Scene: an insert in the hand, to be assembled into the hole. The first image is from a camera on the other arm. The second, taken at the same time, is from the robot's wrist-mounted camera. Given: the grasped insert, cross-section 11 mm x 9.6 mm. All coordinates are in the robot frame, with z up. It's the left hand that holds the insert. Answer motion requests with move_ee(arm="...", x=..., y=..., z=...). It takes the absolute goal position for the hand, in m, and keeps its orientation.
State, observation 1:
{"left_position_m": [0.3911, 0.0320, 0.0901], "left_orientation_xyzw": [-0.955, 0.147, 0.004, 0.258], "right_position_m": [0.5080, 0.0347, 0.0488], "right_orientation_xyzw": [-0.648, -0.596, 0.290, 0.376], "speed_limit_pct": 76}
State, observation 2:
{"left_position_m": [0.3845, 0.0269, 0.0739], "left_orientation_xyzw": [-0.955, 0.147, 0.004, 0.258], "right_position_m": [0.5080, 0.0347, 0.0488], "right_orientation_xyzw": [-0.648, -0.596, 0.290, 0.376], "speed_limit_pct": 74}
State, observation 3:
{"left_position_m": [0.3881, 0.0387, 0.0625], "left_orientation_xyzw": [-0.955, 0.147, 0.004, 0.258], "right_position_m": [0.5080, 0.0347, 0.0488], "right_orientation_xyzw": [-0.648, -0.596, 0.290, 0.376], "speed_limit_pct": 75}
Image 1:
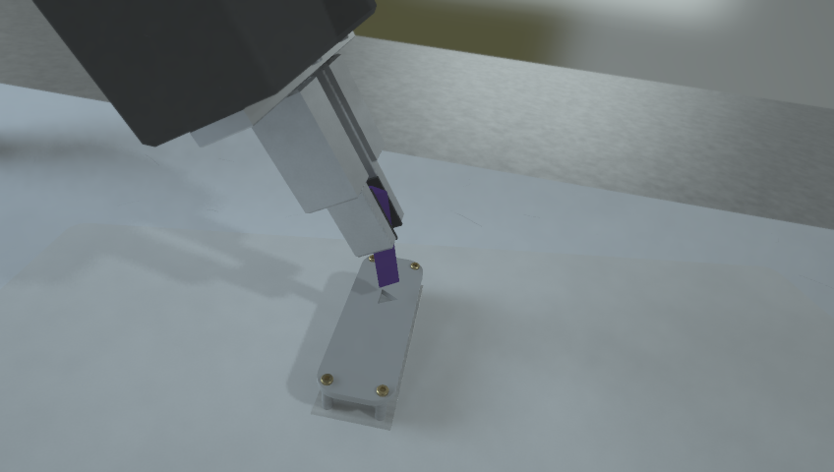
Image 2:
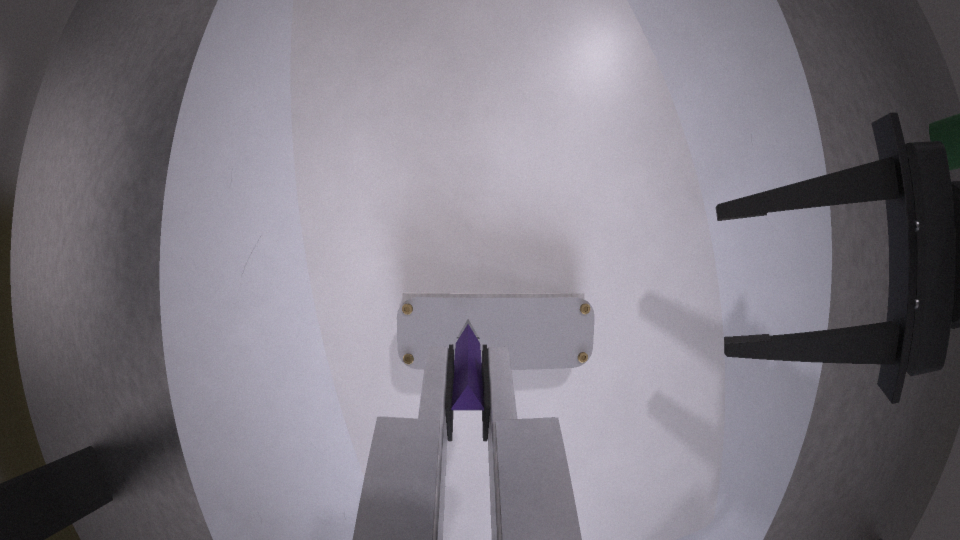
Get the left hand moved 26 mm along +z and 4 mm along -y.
move_ee(arm="left", x=0.3881, y=0.0347, z=0.0885)
